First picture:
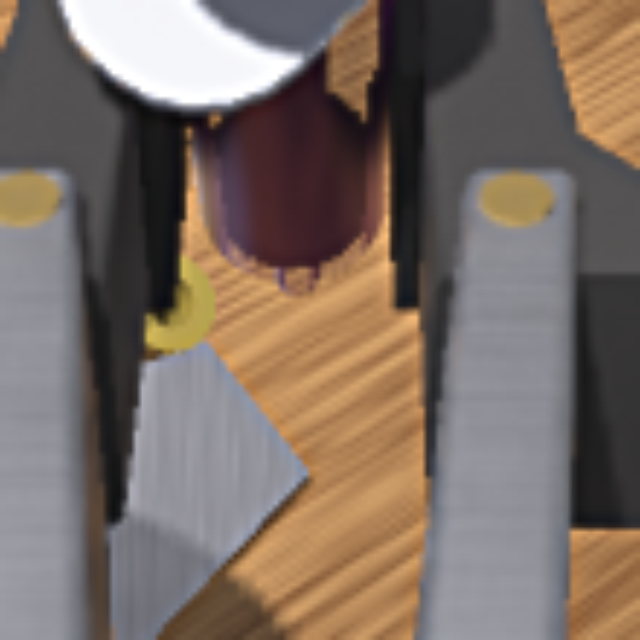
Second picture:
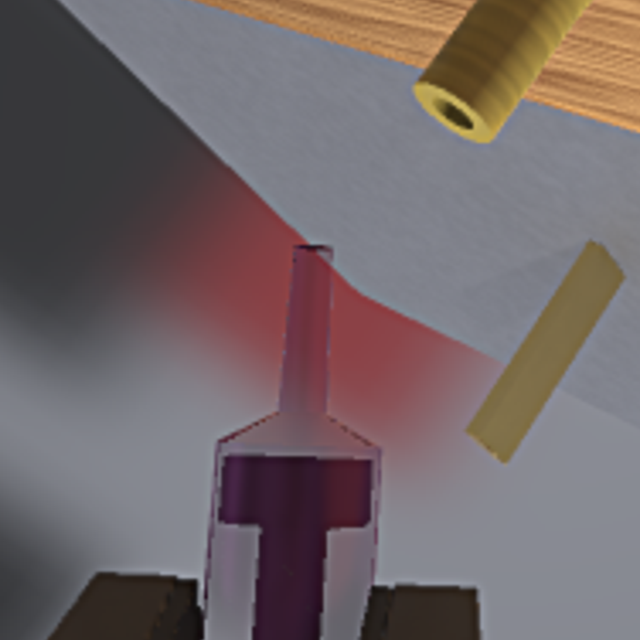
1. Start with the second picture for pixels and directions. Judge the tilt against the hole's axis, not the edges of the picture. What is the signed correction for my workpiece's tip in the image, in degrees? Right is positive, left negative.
32°

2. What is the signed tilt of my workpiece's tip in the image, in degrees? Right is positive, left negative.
-32°

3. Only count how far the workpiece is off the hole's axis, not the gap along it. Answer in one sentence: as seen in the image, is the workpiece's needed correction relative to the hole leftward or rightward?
Its needed correction is rightward.

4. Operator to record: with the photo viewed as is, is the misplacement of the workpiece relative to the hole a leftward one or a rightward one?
Leftward

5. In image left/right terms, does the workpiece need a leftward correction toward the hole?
No

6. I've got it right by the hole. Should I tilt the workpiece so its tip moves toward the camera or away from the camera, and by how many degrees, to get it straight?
Tip away from the camera, 2°
